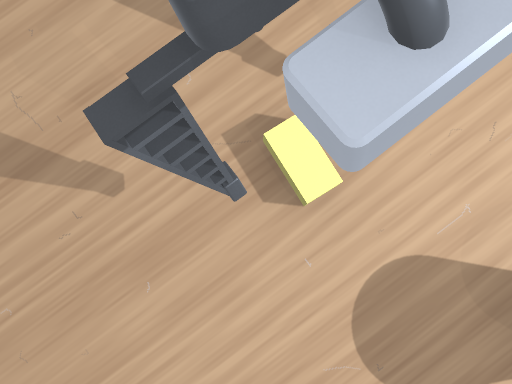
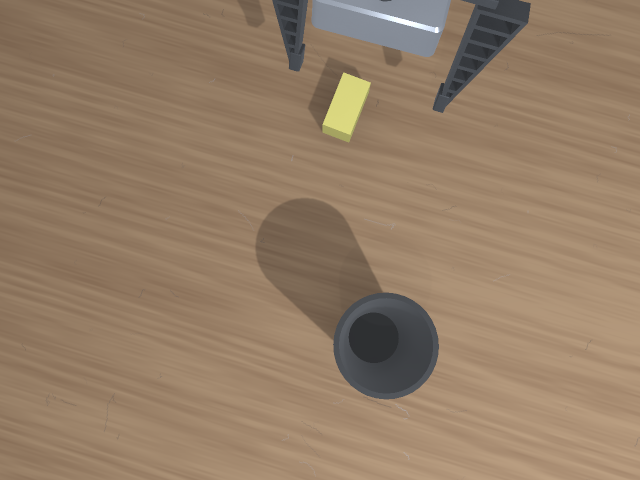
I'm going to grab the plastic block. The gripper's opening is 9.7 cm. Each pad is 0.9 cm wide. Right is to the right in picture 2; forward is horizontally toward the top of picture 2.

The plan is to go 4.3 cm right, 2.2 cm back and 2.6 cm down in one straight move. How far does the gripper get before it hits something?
All the way
